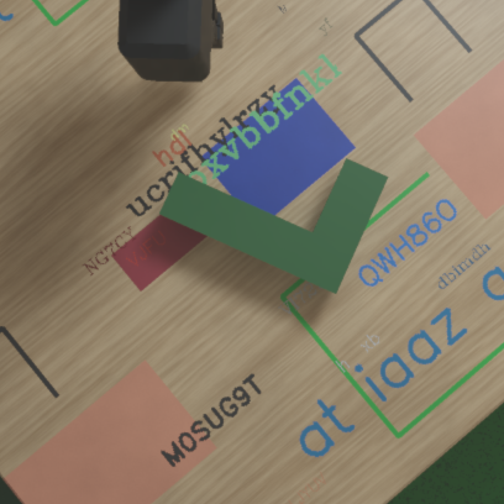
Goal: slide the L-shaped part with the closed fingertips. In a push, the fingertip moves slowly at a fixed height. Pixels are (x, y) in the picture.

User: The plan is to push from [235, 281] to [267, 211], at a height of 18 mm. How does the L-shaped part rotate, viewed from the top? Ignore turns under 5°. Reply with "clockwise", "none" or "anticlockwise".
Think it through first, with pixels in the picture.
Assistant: In the picture, it goes mostly up.
The center of mass is at [285, 225].
The push's line passes left of the center of mass.
Pushing up, left of the center of mass, turns it clockwise.
Answer: clockwise
